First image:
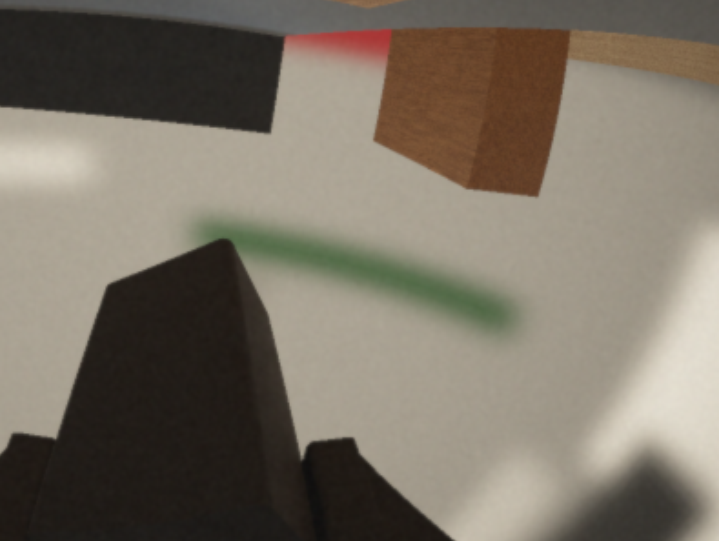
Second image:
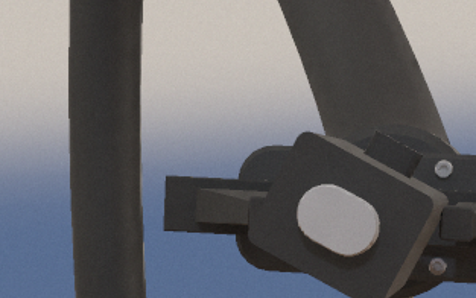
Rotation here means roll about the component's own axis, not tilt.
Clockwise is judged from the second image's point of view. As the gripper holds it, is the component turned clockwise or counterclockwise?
Clockwise

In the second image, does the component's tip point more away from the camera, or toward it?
Toward

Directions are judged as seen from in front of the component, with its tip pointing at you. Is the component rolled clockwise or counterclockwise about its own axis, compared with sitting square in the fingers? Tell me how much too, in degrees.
Clockwise, 25°

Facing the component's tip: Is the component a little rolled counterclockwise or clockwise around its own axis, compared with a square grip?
Clockwise

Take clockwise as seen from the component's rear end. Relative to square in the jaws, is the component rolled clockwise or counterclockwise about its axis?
Counterclockwise
